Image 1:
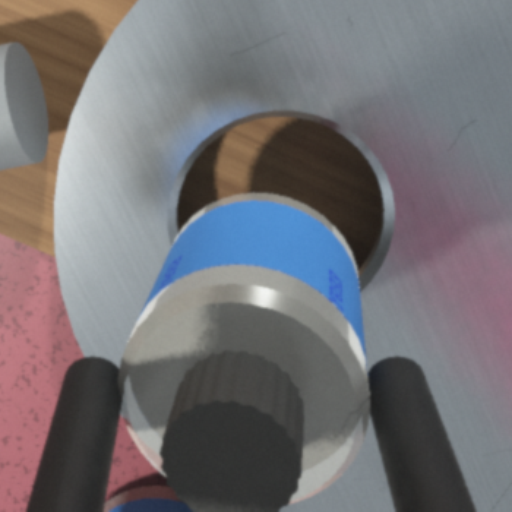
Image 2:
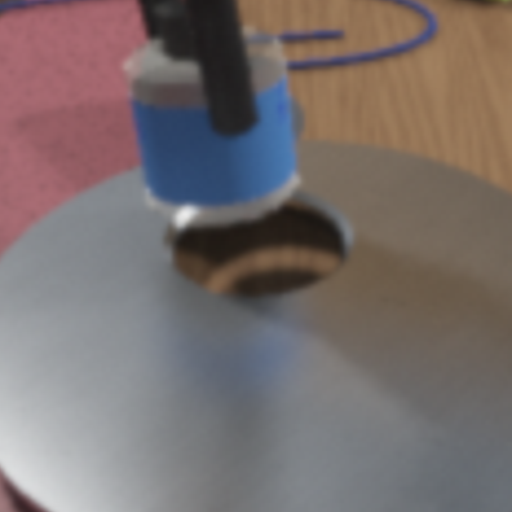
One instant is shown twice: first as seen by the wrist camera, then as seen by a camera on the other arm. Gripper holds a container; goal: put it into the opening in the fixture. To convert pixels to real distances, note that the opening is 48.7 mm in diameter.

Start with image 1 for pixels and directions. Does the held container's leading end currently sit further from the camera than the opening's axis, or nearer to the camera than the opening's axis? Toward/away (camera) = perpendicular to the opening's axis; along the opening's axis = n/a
further
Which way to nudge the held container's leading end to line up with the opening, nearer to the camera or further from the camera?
nearer
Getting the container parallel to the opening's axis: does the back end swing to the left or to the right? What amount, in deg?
right, 8°
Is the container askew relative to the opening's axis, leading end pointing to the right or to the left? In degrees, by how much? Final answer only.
right, 8°
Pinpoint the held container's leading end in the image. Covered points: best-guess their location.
[261, 279]
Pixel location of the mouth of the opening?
[281, 220]
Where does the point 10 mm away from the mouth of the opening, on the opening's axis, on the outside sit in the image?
[284, 239]
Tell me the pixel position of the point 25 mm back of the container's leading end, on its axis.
[250, 346]
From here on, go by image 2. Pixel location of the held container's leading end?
[223, 193]
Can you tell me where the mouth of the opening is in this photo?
[257, 237]
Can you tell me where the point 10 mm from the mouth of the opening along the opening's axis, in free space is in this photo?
[256, 207]
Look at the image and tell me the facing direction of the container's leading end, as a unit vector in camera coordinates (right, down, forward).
[0.16, 0.85, 0.50]
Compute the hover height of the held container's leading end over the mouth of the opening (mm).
13.7 mm
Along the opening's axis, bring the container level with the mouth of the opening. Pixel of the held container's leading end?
[226, 234]
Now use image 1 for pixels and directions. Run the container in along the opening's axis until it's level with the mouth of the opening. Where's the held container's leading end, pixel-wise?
[258, 250]
